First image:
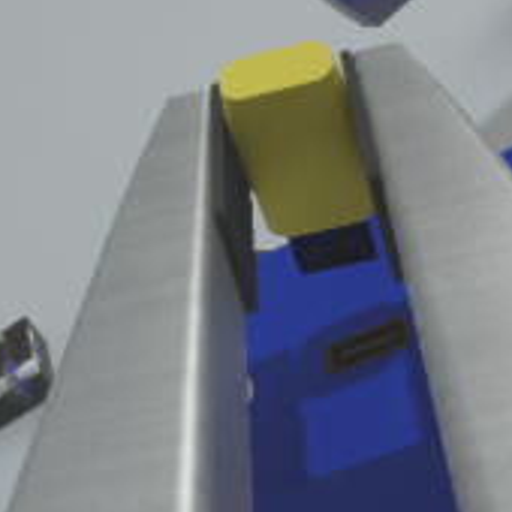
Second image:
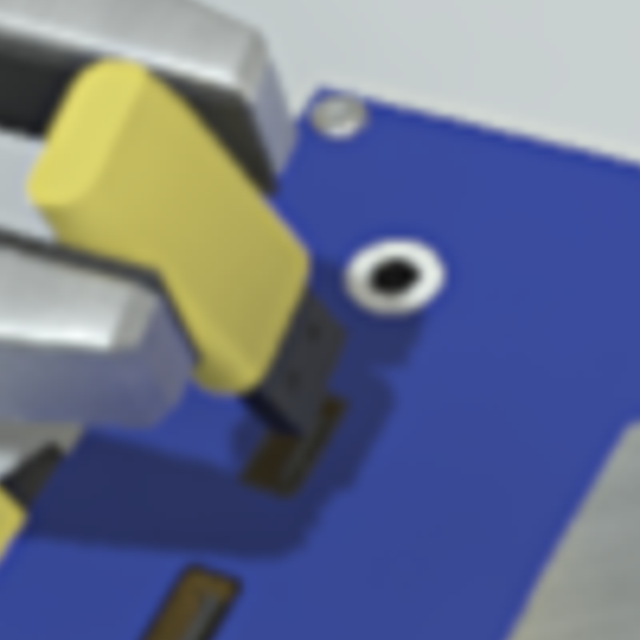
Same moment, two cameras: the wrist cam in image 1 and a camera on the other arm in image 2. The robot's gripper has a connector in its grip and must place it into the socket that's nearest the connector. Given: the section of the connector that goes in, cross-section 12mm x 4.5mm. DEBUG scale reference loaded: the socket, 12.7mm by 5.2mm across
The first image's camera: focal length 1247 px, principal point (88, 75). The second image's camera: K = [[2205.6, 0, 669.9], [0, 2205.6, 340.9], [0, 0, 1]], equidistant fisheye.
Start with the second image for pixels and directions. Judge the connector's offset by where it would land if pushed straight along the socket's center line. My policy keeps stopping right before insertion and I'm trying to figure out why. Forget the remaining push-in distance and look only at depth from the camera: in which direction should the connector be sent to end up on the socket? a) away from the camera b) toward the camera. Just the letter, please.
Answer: a

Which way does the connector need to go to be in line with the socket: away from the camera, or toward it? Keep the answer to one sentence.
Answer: It needs to go away from the camera.

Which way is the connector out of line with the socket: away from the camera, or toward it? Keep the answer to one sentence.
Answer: It is out of line toward the camera.

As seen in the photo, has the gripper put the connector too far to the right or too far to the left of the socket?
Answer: It has put it too far to the right.

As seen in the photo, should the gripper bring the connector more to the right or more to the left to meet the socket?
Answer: It should bring it more to the left.

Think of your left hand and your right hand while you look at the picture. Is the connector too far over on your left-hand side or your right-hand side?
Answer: It's too far over on the right-hand side.

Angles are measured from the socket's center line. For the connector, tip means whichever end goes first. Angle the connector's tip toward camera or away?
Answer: toward

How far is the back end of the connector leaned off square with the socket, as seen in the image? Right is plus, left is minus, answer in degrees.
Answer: -21°
